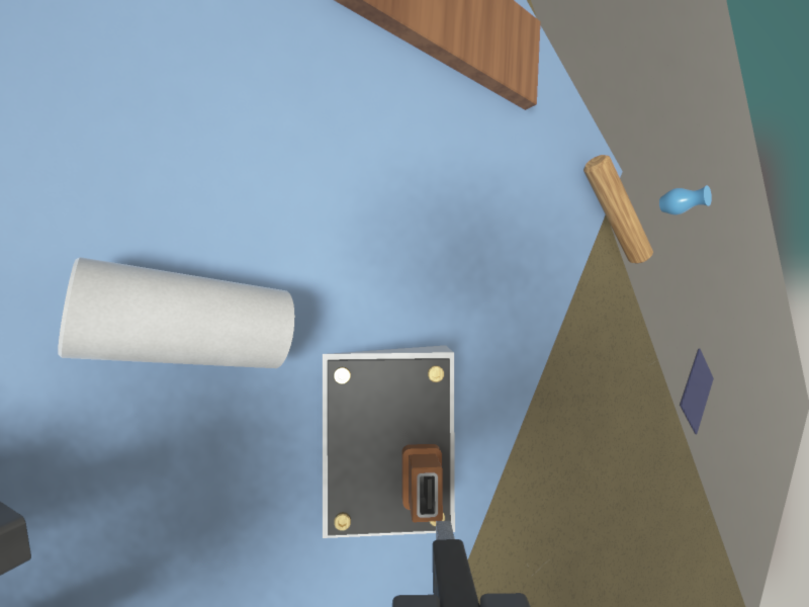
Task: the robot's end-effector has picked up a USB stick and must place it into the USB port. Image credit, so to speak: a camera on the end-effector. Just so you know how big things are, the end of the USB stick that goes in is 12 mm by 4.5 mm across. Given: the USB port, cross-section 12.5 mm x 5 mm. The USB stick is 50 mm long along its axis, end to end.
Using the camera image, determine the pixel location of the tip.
x=443, y=540

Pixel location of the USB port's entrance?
x=427, y=495

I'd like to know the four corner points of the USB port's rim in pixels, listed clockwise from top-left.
x=419, y=476, x=434, y=475, x=435, y=514, x=419, y=514

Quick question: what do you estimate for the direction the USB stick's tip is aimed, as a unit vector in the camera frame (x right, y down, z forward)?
[0.00, 0.02, 1.00]

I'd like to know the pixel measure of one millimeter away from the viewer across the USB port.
3.1

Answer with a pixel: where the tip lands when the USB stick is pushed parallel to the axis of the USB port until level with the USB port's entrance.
x=436, y=518

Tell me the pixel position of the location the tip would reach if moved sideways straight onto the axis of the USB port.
x=433, y=515

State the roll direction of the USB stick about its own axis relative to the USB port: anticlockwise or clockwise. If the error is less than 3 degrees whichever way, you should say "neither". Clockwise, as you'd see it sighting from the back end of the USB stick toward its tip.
neither

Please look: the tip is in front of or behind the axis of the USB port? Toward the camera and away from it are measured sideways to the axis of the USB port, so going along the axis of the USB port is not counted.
Behind

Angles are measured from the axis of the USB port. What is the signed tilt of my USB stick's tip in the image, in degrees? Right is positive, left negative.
4°

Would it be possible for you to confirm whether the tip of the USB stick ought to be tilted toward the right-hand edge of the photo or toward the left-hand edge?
It ought to be tilted toward the left-hand edge.
